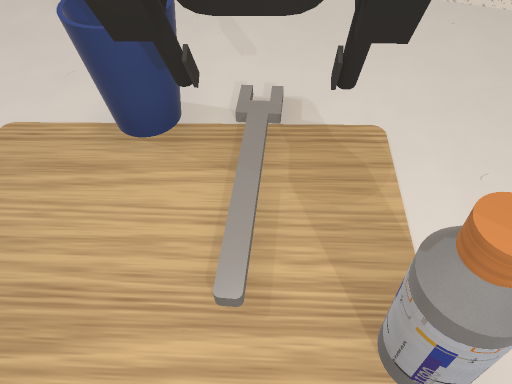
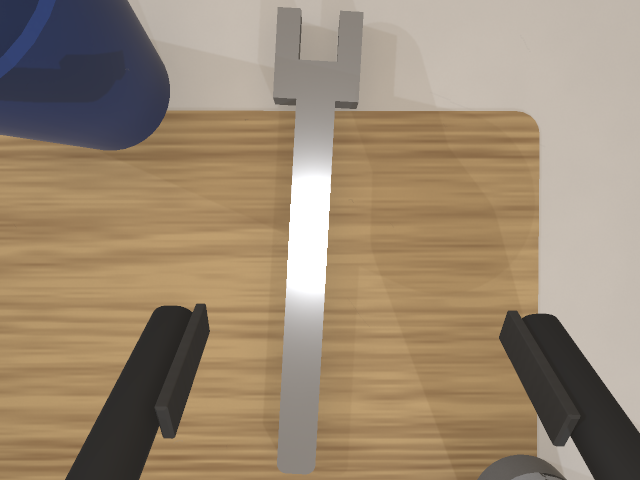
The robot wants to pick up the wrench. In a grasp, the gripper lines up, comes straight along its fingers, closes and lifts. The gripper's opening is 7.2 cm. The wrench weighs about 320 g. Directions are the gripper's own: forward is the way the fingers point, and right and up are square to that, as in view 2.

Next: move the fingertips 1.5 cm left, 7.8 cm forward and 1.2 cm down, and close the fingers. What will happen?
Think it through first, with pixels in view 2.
Open fingertips: [220, 213] and [391, 217]
Their height above the table: 2.0 cm
Way in: clear.
Between the pads: nothing. They close 0.9 cm short of it.
Answer: The fingers miss it, and close on air.

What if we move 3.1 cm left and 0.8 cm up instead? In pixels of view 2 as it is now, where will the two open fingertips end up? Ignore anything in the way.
[70, 287] and [378, 294]

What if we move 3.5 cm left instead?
[65, 313] and [361, 320]

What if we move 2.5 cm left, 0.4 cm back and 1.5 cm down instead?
[113, 369] and [395, 375]

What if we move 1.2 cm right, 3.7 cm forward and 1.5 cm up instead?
[270, 198] and [508, 203]

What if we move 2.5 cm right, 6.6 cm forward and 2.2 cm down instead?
[314, 251] and [490, 255]

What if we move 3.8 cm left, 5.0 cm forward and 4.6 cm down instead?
[156, 317] and [335, 321]

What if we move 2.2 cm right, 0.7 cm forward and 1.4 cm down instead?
[301, 339] and [560, 345]

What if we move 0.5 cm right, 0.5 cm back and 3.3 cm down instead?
[235, 421] and [495, 426]
